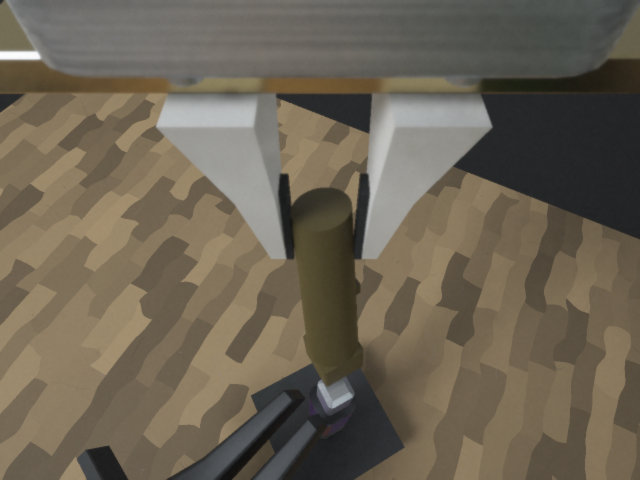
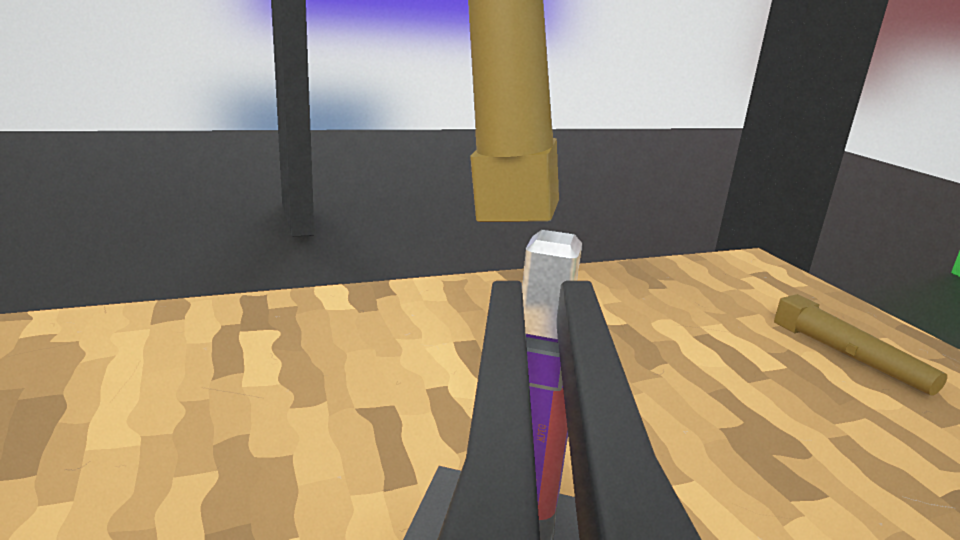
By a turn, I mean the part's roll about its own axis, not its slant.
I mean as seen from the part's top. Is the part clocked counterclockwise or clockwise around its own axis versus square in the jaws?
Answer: counterclockwise
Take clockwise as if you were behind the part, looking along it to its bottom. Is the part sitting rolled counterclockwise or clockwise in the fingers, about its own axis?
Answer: counterclockwise
